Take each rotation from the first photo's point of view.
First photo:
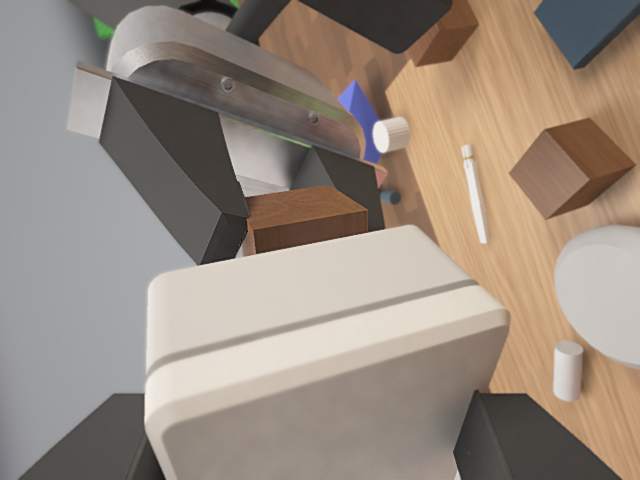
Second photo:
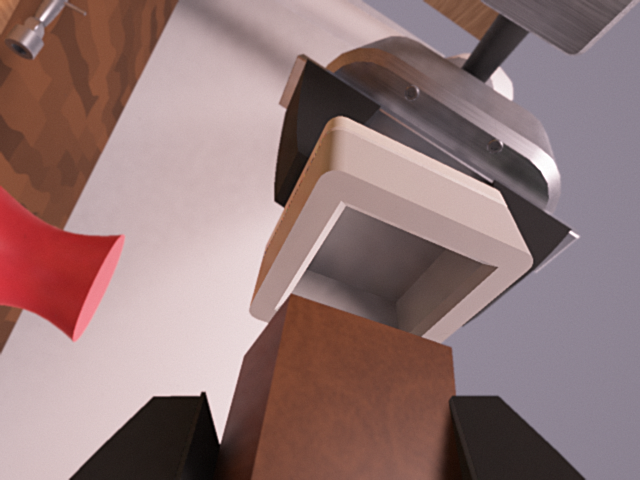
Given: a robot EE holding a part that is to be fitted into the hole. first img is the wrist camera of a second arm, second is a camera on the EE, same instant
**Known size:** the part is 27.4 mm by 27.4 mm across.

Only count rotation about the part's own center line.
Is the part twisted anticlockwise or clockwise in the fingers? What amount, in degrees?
anticlockwise, 24°
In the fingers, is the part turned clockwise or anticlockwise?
anticlockwise
